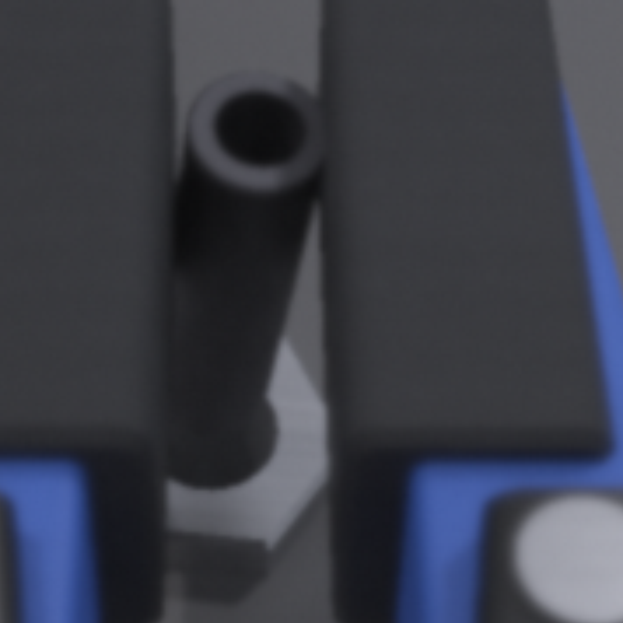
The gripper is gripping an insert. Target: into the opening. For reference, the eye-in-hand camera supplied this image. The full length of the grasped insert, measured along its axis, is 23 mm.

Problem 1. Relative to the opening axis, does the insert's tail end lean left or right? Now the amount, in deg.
4 degrees right
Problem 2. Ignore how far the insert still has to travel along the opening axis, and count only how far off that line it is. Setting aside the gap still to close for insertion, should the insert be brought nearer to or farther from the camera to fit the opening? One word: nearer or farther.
farther
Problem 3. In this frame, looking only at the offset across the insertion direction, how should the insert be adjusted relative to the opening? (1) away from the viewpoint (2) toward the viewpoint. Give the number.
1
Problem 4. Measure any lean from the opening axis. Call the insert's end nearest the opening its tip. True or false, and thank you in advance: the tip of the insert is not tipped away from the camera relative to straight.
False
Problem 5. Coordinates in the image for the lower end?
[209, 380]
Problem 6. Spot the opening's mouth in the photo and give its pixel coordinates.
[208, 428]
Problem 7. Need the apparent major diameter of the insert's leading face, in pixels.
121
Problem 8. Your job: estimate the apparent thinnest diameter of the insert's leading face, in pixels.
108
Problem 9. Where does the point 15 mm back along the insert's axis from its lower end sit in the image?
[240, 227]
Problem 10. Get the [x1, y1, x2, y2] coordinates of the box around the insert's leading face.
[148, 326, 269, 435]
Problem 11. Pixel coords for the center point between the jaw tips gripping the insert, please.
[246, 52]
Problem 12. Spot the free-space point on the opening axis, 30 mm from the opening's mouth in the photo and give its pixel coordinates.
[223, 62]
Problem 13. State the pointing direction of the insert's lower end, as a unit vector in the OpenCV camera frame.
[-0.08, 0.58, 0.81]
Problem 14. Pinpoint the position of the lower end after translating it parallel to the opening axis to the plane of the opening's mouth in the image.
[205, 463]
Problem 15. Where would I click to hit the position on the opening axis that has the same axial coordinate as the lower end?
[212, 344]
